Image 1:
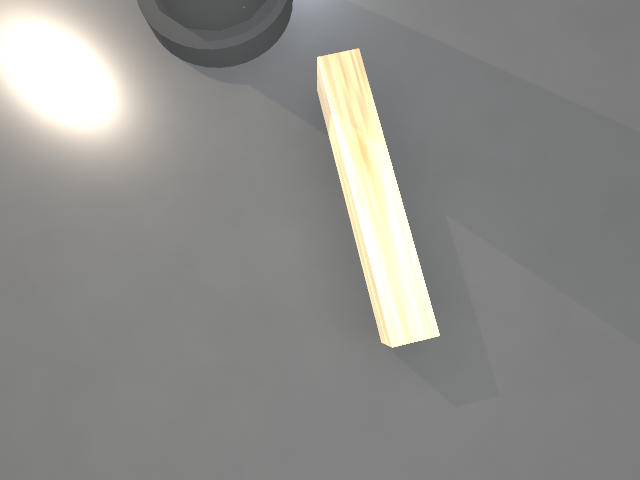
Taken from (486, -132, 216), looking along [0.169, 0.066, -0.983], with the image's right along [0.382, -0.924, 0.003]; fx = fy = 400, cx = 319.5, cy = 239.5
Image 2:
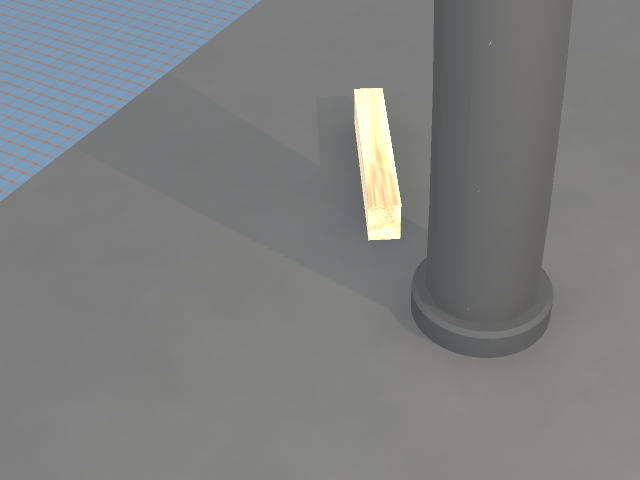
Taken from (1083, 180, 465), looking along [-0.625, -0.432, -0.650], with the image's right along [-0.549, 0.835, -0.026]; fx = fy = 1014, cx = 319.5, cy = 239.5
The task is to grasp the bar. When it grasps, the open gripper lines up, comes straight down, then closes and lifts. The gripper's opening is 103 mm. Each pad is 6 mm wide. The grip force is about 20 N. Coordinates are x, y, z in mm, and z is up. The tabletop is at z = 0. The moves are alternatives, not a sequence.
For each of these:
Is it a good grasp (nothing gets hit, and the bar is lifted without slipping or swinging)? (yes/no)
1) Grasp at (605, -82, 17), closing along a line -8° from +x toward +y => no
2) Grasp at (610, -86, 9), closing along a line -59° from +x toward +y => yes
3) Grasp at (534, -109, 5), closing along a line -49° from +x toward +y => yes
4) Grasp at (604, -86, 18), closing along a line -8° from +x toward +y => no
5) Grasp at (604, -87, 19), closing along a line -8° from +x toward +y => no
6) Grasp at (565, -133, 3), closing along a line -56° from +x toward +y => yes
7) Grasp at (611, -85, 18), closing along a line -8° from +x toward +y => no
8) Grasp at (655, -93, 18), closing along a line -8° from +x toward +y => no
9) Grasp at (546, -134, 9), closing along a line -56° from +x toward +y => yes
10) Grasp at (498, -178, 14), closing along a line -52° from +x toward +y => yes
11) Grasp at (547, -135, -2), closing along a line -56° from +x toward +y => no
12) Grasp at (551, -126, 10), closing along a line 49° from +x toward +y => no
